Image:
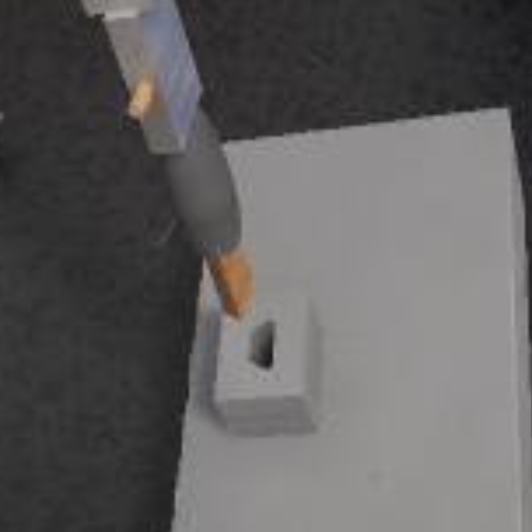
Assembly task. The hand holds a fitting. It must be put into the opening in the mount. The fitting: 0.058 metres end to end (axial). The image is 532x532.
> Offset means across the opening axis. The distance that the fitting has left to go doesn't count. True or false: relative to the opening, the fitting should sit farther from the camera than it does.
True

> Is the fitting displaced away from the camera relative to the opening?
No

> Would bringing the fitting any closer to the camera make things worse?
Yes

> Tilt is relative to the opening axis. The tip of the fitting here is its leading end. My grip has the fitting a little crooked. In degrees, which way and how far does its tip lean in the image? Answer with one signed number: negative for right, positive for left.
4°

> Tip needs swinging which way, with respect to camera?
Away from the camera.

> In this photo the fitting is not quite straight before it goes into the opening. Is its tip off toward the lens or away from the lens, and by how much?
Toward the lens, 9°

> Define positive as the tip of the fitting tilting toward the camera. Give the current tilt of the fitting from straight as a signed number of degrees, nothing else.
9
